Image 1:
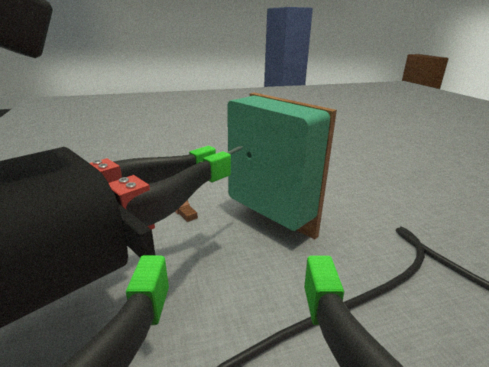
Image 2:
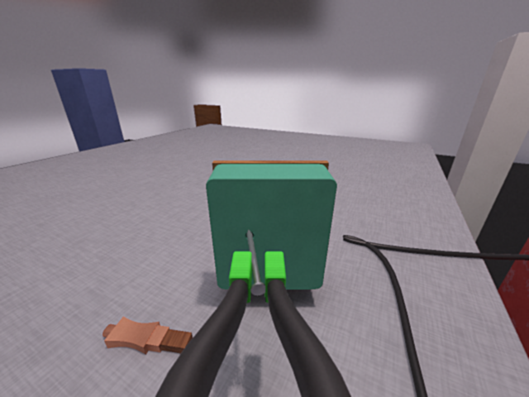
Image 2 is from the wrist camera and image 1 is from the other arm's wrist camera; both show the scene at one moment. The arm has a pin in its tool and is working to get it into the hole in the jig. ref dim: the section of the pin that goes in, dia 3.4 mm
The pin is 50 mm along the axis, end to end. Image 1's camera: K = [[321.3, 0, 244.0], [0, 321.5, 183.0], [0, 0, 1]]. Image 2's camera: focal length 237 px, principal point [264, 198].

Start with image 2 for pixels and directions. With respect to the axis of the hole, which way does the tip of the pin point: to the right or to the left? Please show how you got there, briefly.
Tip at [248, 229]
50 mm back along its center line: [258, 289]
If it were straight, that would be at [242, 288]
The difference has a component of 16.4 px to the right
At about 2.11 px/mm, that's 16.4 / 2.11 = 7.8 mm
Its back end leans asin(7.8 / 50) = 9° that way, so its tip points to the left
Final answer: left
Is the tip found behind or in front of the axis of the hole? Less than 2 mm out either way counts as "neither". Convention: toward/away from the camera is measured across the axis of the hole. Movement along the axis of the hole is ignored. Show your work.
Image 2: tip at [248, 229], hole at [249, 235]
Image 1: tip at [243, 146], hole at [248, 155]
Let g be the gap along the axis, d the offset away from image 2's camera, and s the offset to the right in image 2
s ≈ -1.3 mm
In image 2 it looks -3.8 mm out along the axis: 0.57 g + 0.82 d + 0.01 s = -3.8
In image 1 it looks -8.3 mm across the axis (down is positive): 0.8 d + 0.59 s = -8.3
Solving: g = 6.9 mm, d = -9.4 mm
Final answer: in front
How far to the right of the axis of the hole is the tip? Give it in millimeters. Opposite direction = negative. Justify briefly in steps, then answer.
Tip at [248, 229], hole at [249, 235]
Gap along the axis ≈ 6.8 mm
Pushed straight in, it lands at [249, 224]
Its miss has a component of 1.8 px to the left
Scale that way ≈ 1.44 px/mm
Offset = 1.8 / 1.44 = 1.2 mm
Final answer: -1.2
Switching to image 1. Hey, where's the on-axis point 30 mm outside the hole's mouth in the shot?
[222, 164]
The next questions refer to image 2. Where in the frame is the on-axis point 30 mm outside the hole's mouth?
[247, 265]
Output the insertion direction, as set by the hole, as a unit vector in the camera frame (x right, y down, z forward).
[0.00, -0.44, 0.90]
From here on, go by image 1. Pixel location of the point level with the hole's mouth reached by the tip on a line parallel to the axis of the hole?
[248, 144]
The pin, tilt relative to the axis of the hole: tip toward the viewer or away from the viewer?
away
